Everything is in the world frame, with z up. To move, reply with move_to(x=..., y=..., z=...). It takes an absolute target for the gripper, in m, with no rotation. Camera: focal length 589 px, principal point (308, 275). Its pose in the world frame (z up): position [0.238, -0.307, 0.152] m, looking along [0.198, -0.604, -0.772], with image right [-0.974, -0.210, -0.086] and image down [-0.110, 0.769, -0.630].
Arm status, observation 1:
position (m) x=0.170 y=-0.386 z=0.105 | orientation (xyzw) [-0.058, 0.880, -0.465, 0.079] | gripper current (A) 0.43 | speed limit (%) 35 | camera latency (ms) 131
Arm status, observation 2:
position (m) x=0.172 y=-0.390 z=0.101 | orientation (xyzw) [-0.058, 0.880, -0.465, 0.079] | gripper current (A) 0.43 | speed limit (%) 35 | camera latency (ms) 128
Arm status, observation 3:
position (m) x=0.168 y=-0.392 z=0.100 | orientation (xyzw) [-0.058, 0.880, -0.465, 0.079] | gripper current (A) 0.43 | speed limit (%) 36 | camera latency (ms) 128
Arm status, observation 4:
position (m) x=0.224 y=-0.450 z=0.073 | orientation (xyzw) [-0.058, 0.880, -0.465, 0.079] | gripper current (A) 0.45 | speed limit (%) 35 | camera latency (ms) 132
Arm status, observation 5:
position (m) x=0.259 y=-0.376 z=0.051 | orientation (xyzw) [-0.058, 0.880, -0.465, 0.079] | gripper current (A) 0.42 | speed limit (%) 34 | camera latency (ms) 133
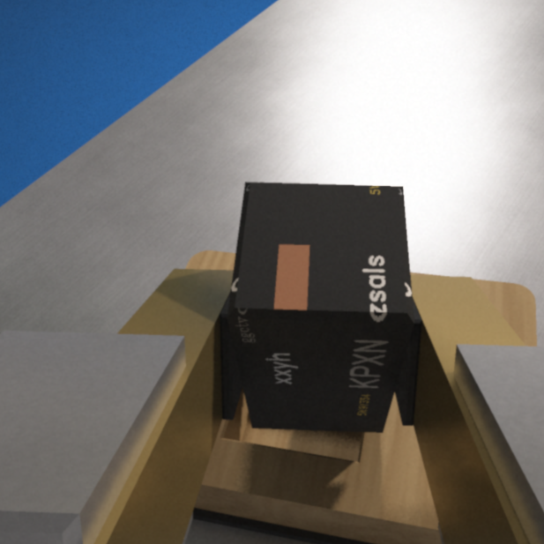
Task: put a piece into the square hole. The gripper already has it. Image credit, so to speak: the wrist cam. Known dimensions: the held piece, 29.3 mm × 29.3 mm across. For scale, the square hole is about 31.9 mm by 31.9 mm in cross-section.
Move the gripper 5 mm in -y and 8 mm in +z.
move_to(x=0.259, y=-0.381, z=0.059)
